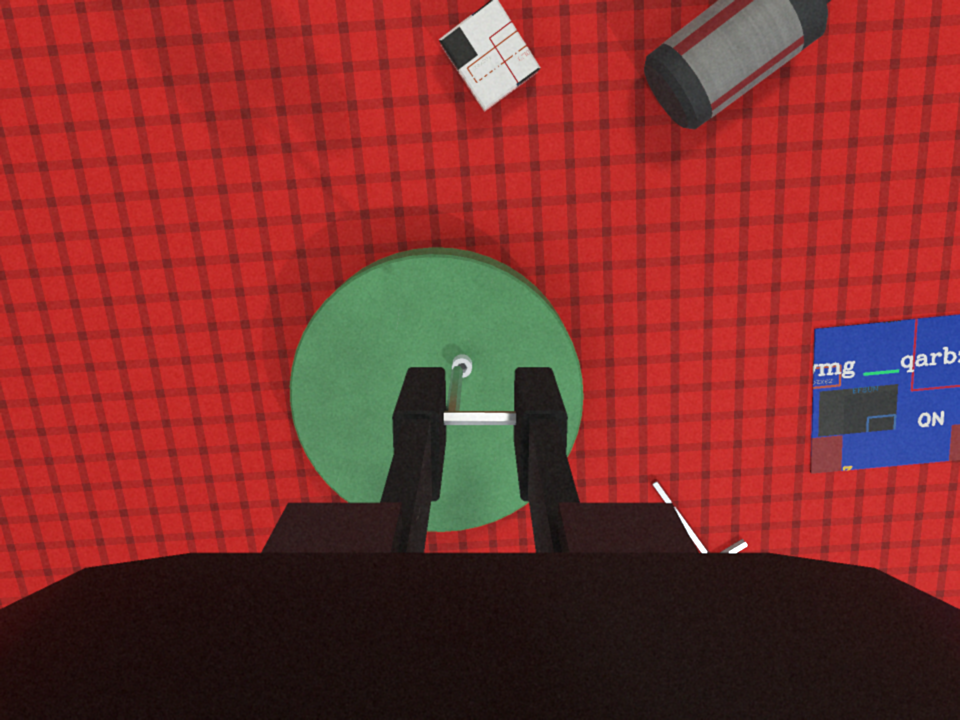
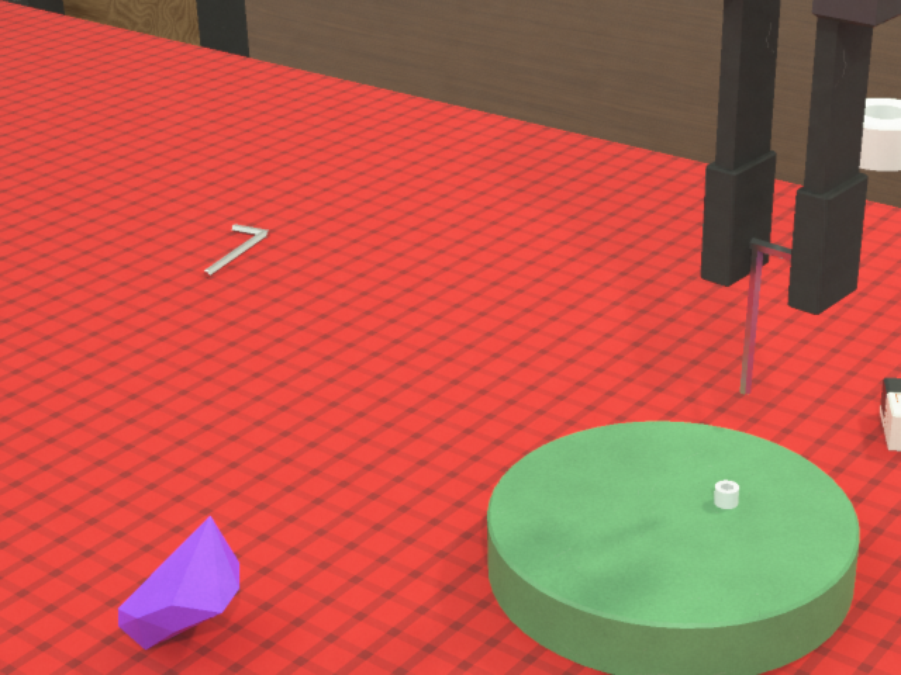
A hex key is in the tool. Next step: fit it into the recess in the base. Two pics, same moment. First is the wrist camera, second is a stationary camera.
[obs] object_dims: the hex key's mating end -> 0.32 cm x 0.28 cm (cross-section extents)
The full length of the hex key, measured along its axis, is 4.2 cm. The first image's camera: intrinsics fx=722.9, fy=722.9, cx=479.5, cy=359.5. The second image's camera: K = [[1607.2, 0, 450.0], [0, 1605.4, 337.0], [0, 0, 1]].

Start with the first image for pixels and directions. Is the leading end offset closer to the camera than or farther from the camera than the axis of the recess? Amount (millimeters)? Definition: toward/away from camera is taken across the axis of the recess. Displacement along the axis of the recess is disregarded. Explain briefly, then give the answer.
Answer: The first image: leading end at (457, 370), recess at (461, 368)
The second image: leading end at (745, 392), recess at (727, 486)
Let g be the gap along the axis, d the offset away from the first image's camera, and s the offset to the right in the first image
s ≈ -1.2 mm
In the first image it looks 0.9 mm out along the axis: 0.29 g + 0.96 d + 0.01 s = 0.9
In the second image it looks 24.5 mm out along the axis: 0.85 g - 0.43 d - 0.32 s = 24.5
Solving: g = 25.0 mm, d = -6.6 mm
Final answer: 6.6 mm closer

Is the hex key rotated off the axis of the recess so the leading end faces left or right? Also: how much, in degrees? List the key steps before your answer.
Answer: Leading end at (457, 370)
30 mm back along its center line: (453, 403)
If it were straight, that would be at (453, 407)
The difference has a component of 0.5 px left
At about 4.2 px/mm, that's 0.5 / 4.2 = 0.1 mm
Its rear end leans asin(0.1 / 30) = 0° that way
Final answer: 0 degrees

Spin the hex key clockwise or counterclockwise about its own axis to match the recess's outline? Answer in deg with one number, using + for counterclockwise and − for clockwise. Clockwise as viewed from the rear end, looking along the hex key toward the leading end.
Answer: +1

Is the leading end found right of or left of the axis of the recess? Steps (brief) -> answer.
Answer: Leading end at (457, 370), recess at (461, 368)
Gap along the axis ≈ 25.1 mm
Pushed straight in, it lands at (459, 347)
Its miss has a component of 4.0 px left
Scale that way ≈ 3.2 px/mm
Offset = 4.0 / 3.2 = 1.2 mm
Final answer: Left
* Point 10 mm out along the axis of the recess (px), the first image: (461, 377)
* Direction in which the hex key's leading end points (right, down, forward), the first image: [0.00, -0.24, 0.97]
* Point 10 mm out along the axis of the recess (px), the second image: (729, 454)
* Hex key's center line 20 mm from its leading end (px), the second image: (751, 321)
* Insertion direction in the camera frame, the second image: [0.02, 0.89, 0.46]
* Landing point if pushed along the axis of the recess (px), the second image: (739, 475)

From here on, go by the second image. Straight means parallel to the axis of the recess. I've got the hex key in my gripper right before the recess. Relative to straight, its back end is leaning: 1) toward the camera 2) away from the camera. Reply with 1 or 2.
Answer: 2
